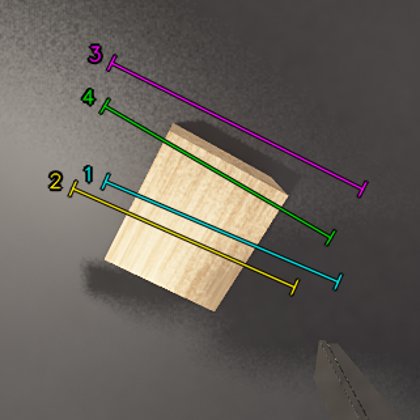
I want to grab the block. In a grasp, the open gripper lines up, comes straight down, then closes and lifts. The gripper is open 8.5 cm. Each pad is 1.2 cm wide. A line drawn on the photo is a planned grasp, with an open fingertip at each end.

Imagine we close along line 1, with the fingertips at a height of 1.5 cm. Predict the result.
It's held firmly, and lifts cleanly.
